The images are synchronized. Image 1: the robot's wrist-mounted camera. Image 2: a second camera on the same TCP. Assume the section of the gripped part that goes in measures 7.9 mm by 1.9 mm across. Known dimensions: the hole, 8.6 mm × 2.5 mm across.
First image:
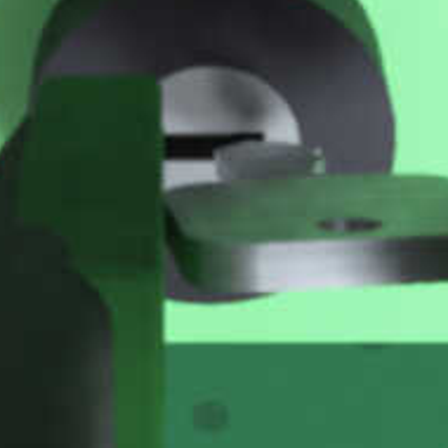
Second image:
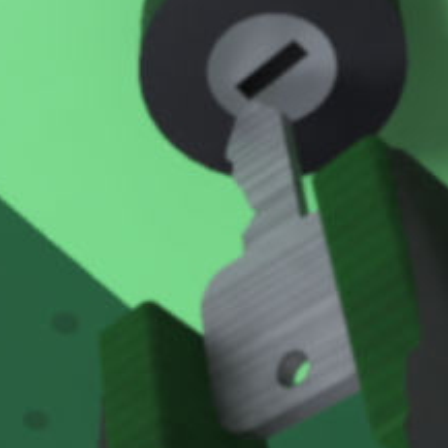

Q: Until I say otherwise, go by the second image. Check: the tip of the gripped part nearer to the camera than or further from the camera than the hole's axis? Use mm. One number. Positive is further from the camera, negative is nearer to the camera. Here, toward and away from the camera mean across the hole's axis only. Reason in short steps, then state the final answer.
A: The second image: tip at (251, 111), hole at (271, 70)
The first image: tip at (261, 153), hole at (210, 146)
Let g be the gap along the axis, d the offset away from the second image's camera, and s the offset to the right in the second image
s ≈ -2.3 mm
In the second image it looks 4.3 mm out along the axis: 0.5 g + 0.87 d + 0.01 s = 4.3
In the first image it looks 0.7 mm out along the axis: 0.46 g - 0.67 d - 0.59 s = 0.7
Solving: g = 3.2 mm, d = 3.2 mm
So: 3.2

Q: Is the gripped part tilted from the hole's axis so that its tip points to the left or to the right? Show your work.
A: Tip at (251, 111)
30 mm back along its center line: (294, 337)
If it were straight, that would be at (257, 274)
The difference has a component of 34.0 px to the right
At about 10.41 px/mm, that's 34.0 / 10.41 = 3.3 mm
Its rear end leans asin(3.3 / 30) = 6° that way, so its tip points to the left
So: left

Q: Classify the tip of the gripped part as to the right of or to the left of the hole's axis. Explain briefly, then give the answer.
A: Tip at (251, 111), hole at (271, 70)
Gap along the axis ≈ 3.1 mm
Pushed straight in, it lands at (251, 96)
Its miss has a component of 21.2 px to the left
Scale that way ≈ 9.23 px/mm
Offset = 21.2 / 9.23 = 2.3 mm
So: left

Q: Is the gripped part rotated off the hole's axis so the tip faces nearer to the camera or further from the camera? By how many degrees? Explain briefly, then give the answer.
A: Tip at (251, 111)
30 mm back along its center line: (294, 337)
If it were straight, that would be at (257, 274)
The difference has a component of 75.2 px further from the camera
At about 8.1 px/mm, that's 75.2 / 8.1 = 9.3 mm
Its rear end leans asin(9.3 / 30) = 18° that way, so its tip points nearer to the camera
So: nearer, 18°

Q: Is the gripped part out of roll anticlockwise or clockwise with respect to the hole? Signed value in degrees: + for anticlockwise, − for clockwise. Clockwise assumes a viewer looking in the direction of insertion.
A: 0
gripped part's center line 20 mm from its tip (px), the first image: (307, 202)
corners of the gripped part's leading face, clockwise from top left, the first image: (245, 142), (276, 140), (276, 164), (245, 166)
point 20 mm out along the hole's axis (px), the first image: (215, 280)
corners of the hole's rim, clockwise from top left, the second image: (234, 86), (293, 38), (309, 53), (249, 100)
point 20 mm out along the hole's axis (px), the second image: (276, 170)
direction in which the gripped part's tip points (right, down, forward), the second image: [-0.04, -0.82, 0.58]
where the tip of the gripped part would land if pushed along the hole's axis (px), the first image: (259, 134)

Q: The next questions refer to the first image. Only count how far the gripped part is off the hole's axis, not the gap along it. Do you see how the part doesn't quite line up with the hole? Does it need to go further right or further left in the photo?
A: It needs to go further left.

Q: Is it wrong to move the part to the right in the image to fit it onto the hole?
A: Yes
